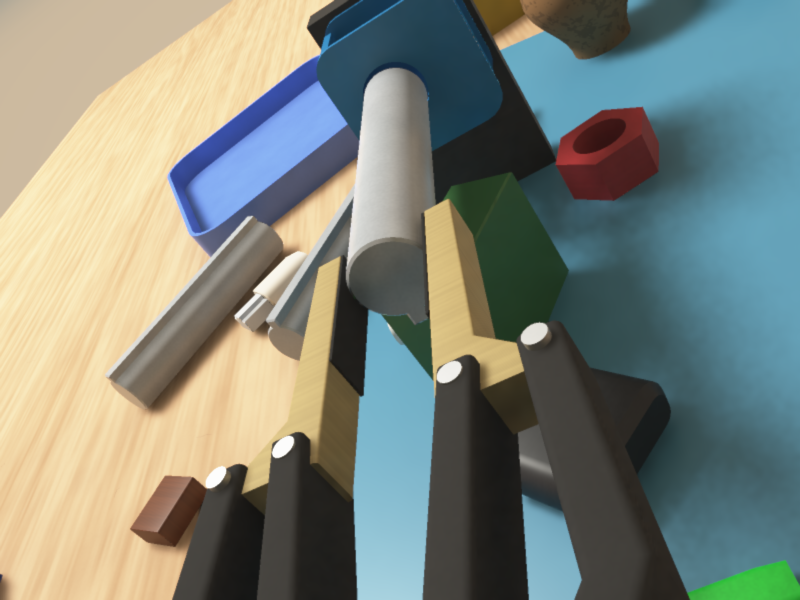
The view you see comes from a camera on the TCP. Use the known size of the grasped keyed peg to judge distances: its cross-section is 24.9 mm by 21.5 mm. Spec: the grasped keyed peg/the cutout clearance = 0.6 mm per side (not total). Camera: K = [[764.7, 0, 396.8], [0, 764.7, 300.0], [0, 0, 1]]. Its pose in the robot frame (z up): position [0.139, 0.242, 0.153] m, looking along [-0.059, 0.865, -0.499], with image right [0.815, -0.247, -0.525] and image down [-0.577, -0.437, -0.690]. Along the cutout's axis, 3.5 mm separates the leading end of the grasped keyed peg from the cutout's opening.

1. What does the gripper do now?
It's lined up and straight, so slide it straight in.

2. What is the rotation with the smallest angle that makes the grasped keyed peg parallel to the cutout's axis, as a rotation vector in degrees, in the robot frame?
[0, 0, 0]

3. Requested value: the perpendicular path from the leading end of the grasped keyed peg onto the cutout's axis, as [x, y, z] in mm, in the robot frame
[0.0, 0.0, 0.0]

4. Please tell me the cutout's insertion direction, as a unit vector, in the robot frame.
[0.29, 0.96, 0.00]

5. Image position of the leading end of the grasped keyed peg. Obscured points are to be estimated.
(395, 98)

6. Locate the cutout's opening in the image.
(395, 94)

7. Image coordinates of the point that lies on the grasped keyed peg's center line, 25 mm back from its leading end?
(395, 128)

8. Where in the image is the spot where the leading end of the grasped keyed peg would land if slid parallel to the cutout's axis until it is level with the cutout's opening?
(395, 94)
